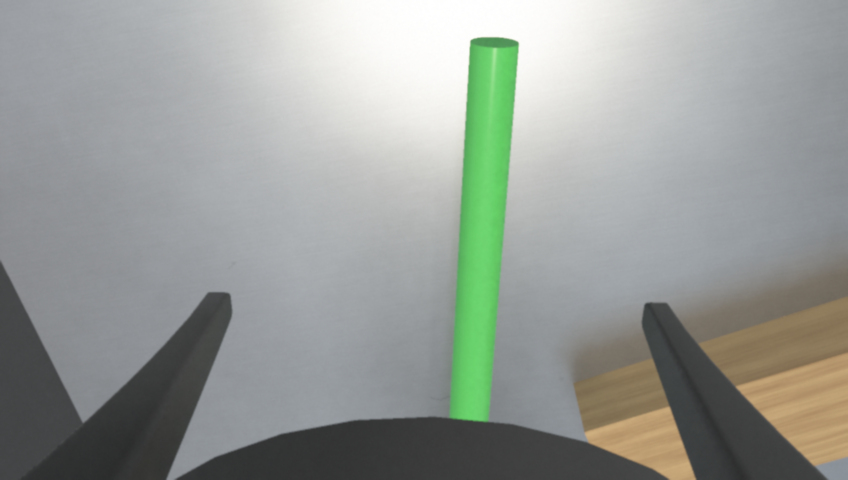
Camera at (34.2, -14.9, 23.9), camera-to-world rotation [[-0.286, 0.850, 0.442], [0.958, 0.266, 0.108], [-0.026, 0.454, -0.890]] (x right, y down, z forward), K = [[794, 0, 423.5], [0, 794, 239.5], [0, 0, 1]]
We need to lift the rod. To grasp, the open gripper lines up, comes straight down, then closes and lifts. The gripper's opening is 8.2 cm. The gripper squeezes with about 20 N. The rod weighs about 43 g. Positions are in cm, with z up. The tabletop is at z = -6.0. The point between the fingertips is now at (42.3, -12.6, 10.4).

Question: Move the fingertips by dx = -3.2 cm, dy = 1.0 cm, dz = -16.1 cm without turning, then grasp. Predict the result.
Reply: The fingers miss it, and close on air.

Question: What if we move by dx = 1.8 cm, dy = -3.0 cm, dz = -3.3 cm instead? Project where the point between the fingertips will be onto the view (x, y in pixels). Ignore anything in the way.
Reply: (296, 264)

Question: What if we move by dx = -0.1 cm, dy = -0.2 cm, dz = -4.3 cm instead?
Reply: (432, 209)
